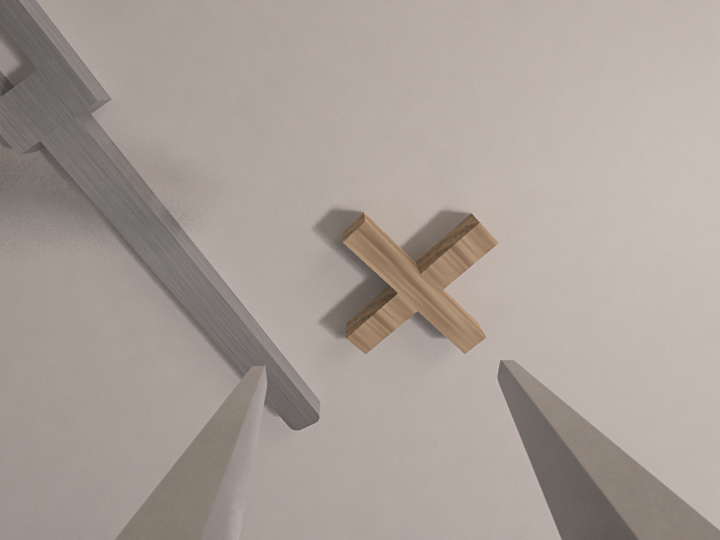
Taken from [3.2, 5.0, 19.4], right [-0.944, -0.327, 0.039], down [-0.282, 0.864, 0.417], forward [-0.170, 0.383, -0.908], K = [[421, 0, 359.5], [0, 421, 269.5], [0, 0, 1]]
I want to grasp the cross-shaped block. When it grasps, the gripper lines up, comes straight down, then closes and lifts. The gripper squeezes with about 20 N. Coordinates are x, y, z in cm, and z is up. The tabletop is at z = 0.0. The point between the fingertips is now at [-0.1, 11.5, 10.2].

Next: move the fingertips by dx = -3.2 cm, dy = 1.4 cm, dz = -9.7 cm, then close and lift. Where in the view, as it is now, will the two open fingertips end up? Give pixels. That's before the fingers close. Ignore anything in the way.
[353, 286] and [477, 284]

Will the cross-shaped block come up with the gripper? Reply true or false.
true

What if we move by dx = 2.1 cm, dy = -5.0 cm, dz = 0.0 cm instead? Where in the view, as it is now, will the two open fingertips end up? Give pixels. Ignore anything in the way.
[226, 171] and [516, 169]

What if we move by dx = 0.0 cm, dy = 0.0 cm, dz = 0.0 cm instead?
[266, 375] and [499, 369]
